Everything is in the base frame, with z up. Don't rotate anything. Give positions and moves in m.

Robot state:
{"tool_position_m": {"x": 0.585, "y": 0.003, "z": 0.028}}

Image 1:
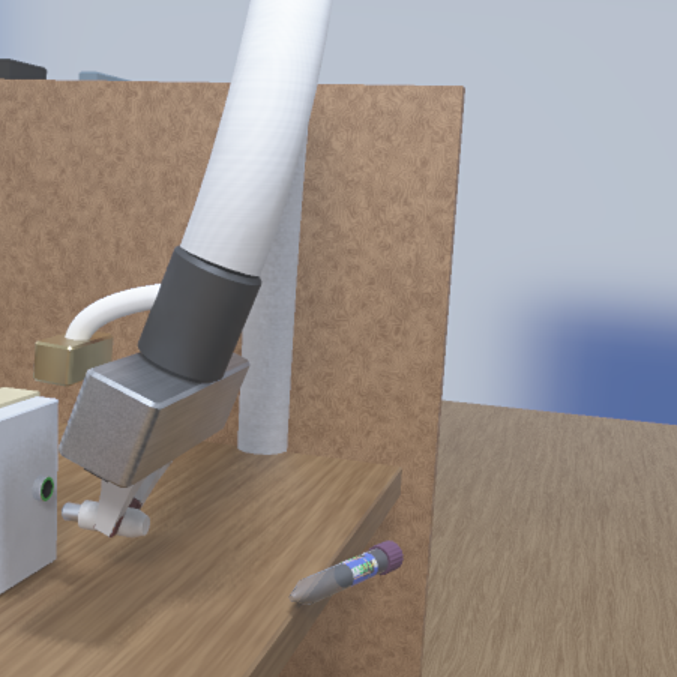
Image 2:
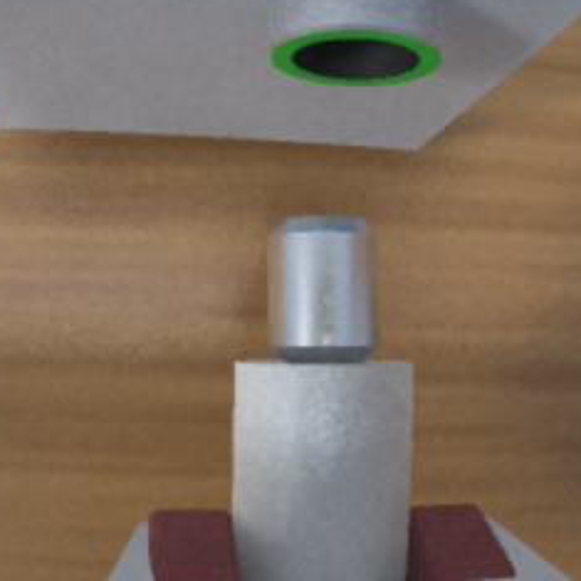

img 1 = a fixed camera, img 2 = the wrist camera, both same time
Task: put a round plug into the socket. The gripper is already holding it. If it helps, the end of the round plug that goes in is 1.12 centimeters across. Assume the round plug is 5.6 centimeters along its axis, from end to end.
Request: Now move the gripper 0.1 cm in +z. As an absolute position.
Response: {"x": 0.585, "y": 0.003, "z": 0.029}
